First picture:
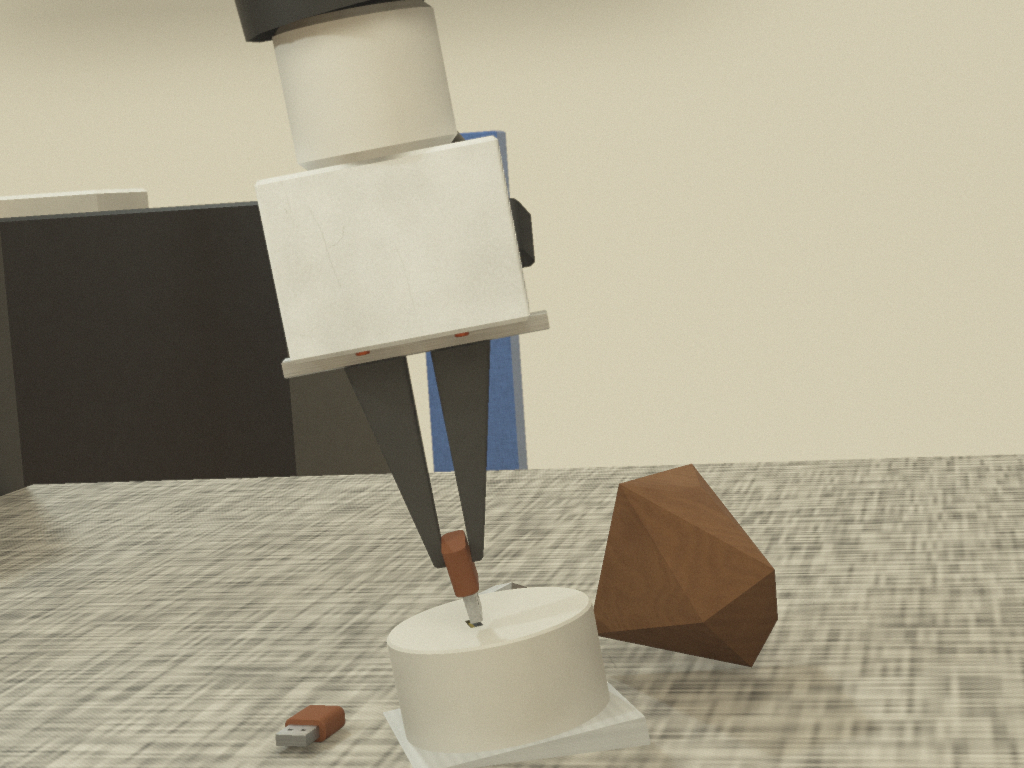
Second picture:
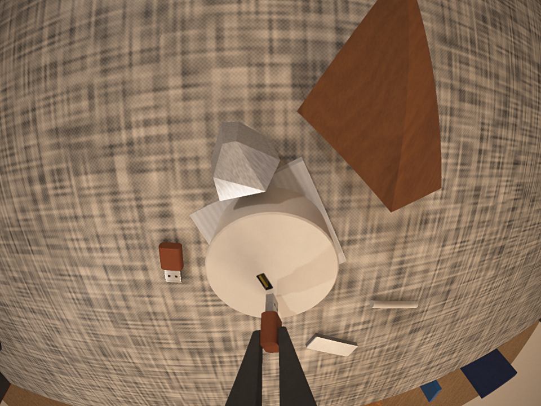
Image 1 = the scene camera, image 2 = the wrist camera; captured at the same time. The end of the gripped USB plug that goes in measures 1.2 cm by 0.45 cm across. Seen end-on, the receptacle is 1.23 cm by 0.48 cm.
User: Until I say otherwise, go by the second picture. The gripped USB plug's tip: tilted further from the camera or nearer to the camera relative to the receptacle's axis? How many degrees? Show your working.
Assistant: If it were straight, the gripped USB plug would be seen about 44° from end-on
It's seen about 59° from end-on
Its back end leans 59 - 44 = 15° further from the camera, so its tip points nearer to the camera
Final answer: 15° nearer
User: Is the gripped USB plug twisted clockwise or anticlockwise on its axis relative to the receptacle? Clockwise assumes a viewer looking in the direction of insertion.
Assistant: clockwise
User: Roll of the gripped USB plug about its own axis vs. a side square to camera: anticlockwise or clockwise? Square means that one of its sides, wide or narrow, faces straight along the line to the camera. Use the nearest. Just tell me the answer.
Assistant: anticlockwise
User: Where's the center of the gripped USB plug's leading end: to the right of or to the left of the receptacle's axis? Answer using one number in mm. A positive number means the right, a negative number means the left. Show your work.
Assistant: Tip at (272, 299), receptacle at (264, 281)
Gap along the axis ≈ 5.3 mm
Pushed straight in, it lands at (272, 292)
Its miss has a component of 7.5 px to the right
Scale that way ≈ 1.74 px/mm
Offset = 7.5 / 1.74 = 4.3 mm
Final answer: 4.3
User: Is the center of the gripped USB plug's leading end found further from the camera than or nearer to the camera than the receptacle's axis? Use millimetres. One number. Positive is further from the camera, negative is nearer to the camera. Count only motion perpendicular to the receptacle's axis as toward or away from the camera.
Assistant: 8.4
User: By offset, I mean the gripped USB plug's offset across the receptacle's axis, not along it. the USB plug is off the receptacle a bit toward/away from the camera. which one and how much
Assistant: away, 8.4 mm
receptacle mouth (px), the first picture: (473, 623)
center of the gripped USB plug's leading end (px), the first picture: (476, 614)
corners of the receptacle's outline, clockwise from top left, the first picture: (464, 621), (477, 618), (483, 625), (470, 628)
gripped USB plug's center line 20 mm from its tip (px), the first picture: (461, 566)
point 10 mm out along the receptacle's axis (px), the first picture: (468, 596)
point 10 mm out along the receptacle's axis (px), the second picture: (264, 293)
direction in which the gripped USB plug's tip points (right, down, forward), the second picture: [0.02, -0.62, 0.78]
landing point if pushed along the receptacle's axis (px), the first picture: (479, 628)
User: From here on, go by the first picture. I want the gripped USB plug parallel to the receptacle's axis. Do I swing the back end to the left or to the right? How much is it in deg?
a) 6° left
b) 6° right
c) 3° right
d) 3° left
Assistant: b
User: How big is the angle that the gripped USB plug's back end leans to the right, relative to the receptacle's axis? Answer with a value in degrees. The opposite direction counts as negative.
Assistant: -6
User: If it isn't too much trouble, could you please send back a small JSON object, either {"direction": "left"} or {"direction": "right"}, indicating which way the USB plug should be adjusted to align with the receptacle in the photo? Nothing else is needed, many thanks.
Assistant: {"direction": "left"}
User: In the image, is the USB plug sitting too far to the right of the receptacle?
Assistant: Yes
